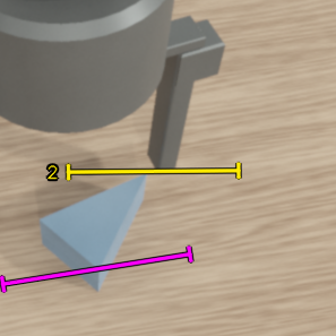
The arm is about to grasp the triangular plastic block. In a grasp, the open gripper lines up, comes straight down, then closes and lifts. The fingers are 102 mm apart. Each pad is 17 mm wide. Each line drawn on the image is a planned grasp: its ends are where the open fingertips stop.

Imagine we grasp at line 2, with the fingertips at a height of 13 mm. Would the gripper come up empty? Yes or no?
Yes
